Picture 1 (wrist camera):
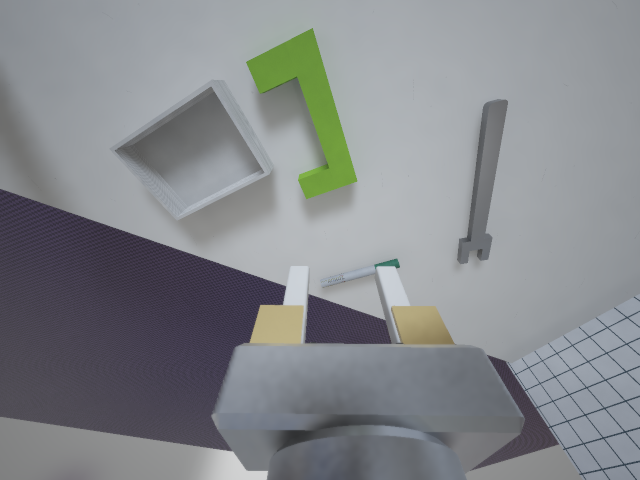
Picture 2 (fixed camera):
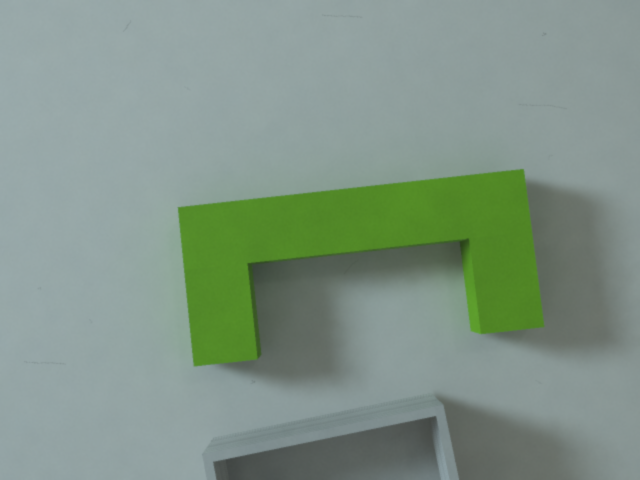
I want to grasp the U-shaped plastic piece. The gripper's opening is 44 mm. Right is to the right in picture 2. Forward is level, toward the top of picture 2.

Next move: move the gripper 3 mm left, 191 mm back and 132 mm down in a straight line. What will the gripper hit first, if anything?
Nothing
